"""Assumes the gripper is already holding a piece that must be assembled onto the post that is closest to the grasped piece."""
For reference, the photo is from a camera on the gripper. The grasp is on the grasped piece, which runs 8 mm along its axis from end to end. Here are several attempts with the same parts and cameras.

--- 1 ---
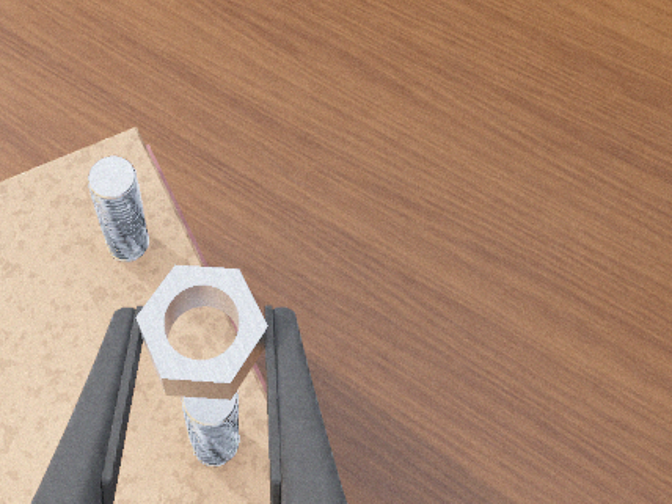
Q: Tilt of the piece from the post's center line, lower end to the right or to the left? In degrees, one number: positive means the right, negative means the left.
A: 0

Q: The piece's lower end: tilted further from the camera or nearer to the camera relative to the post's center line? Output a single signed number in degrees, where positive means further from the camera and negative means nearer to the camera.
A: 0
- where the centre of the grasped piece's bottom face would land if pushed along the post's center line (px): [209, 395]
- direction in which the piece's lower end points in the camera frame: [0.00, 0.60, 0.80]

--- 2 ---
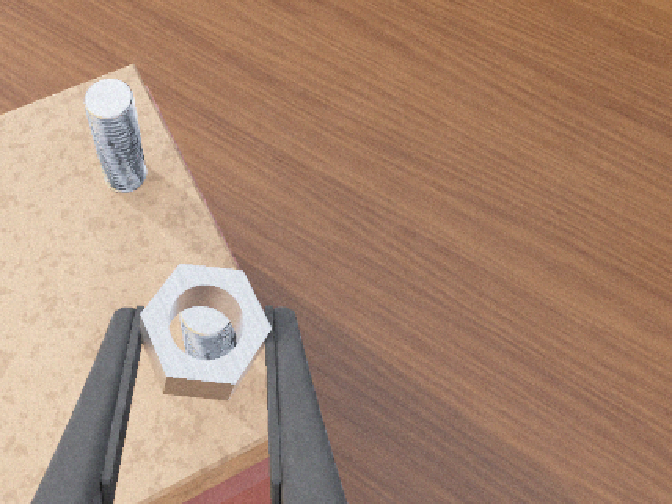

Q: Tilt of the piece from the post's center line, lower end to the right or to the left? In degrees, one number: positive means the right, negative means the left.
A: -7
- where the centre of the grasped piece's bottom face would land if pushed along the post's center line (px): [205, 375]
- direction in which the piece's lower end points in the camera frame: [-0.13, 0.60, 0.79]

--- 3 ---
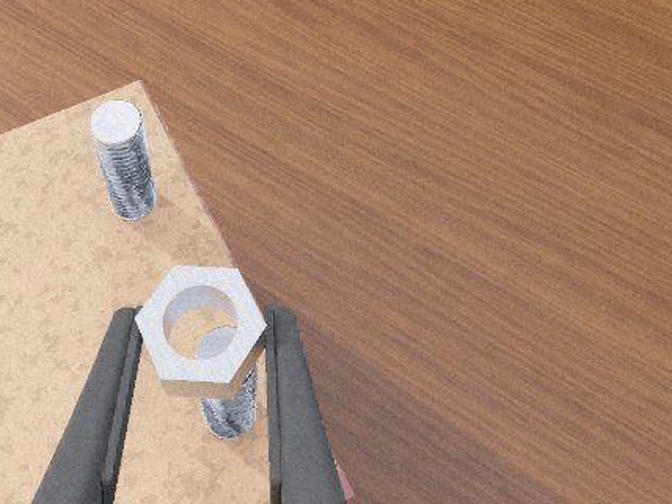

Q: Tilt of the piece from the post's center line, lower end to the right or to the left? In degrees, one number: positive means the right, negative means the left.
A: 2
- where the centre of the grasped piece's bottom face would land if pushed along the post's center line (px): [206, 357]
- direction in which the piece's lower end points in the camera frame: [0.04, 0.60, 0.80]

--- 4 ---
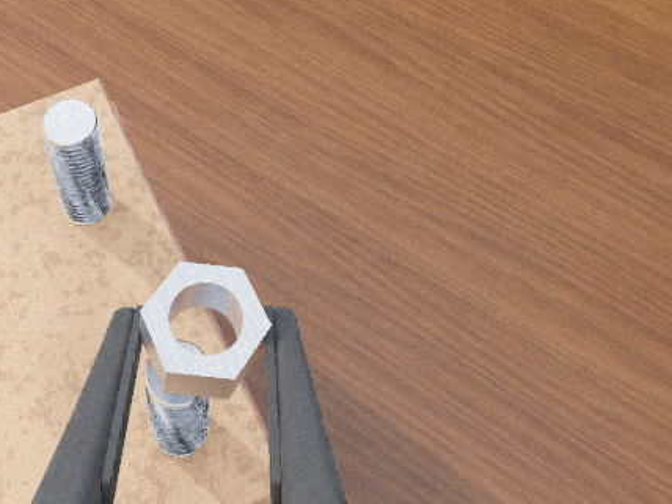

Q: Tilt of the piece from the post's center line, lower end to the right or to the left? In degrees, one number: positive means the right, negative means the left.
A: -4

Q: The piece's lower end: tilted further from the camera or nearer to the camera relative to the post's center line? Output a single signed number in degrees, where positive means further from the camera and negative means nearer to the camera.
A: -3
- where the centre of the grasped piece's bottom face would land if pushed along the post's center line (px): [201, 346]
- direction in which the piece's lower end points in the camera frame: [-0.12, 0.64, 0.76]
